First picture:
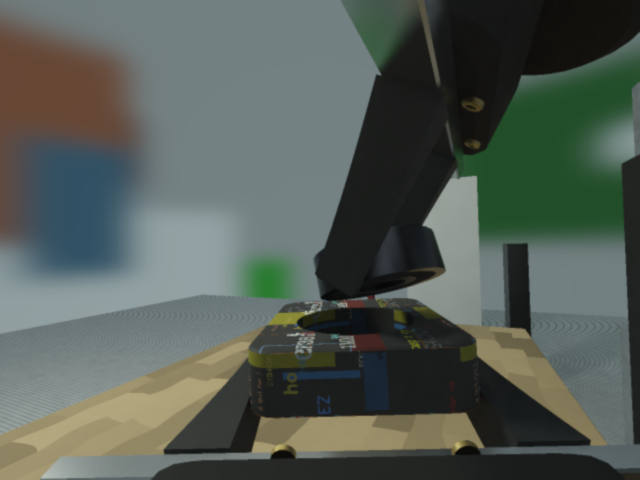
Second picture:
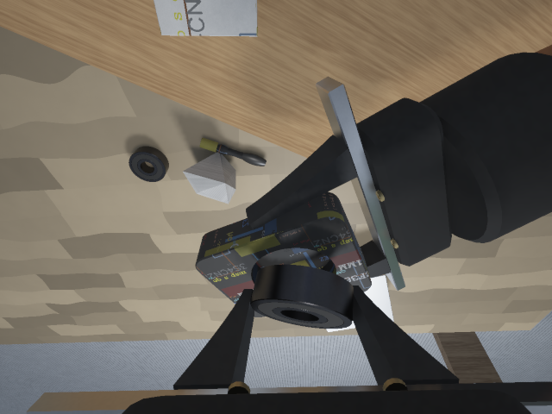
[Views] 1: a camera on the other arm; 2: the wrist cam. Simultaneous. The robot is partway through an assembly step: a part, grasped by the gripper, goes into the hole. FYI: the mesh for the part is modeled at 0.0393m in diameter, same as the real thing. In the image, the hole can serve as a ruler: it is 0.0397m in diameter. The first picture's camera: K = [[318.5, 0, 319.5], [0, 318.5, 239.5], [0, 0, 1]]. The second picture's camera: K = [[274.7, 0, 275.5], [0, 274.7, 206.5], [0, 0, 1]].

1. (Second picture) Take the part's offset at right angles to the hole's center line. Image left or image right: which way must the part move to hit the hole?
Image left
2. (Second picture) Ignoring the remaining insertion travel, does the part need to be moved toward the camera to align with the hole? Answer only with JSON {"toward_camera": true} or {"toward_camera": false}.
{"toward_camera": false}
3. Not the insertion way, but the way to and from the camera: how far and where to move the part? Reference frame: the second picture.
11 mm farther from the camera
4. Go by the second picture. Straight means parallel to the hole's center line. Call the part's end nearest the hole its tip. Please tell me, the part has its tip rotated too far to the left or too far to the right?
Too far to the right.
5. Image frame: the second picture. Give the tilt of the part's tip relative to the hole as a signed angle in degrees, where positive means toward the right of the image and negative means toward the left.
+12°
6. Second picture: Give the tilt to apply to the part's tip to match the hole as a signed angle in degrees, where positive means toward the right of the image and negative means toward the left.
-12°
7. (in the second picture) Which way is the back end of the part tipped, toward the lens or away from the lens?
Away from the lens
